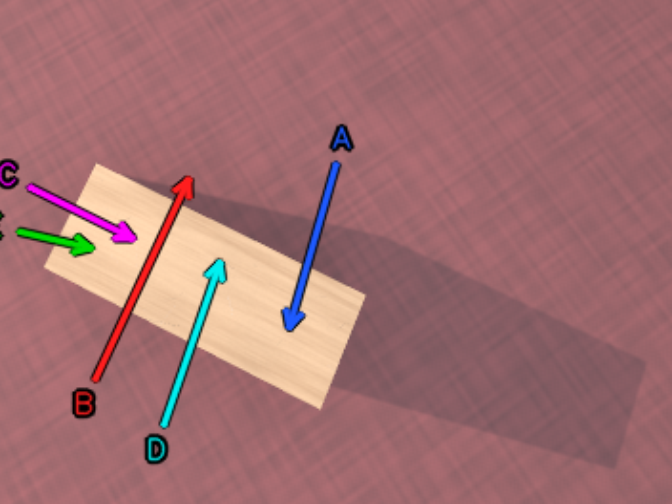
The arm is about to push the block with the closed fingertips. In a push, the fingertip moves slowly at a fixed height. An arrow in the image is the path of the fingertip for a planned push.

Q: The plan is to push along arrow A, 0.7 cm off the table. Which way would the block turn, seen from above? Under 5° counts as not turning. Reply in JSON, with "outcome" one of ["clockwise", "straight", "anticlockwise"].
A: {"outcome": "clockwise"}
